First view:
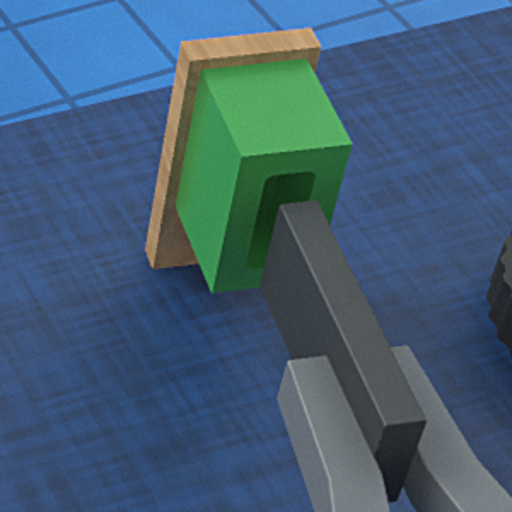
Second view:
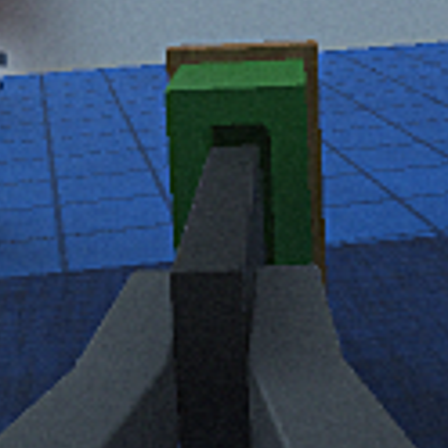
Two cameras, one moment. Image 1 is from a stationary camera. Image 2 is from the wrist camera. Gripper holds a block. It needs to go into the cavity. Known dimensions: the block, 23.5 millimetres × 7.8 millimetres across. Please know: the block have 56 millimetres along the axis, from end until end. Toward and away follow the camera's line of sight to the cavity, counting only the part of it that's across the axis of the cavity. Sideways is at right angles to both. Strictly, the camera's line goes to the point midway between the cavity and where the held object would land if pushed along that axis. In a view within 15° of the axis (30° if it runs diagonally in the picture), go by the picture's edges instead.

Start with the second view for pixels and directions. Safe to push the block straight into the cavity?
Yes. It's lined up and straight, so slide it straight in.
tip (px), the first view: [287, 244]
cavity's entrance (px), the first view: [279, 221]
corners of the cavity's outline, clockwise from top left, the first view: [265, 176], [317, 170], [292, 264], [244, 269]
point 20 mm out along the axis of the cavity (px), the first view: [313, 292]
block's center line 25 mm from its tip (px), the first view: [330, 336]
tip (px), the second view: [238, 218]
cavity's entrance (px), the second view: [240, 202]
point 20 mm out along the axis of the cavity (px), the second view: [234, 241]
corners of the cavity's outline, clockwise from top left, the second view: [203, 125], [269, 122], [276, 277], [212, 280]
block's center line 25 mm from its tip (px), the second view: [229, 274]
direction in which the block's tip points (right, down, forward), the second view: [0.00, -0.16, 0.99]
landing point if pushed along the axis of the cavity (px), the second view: [240, 207]
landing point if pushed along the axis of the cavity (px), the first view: [278, 224]
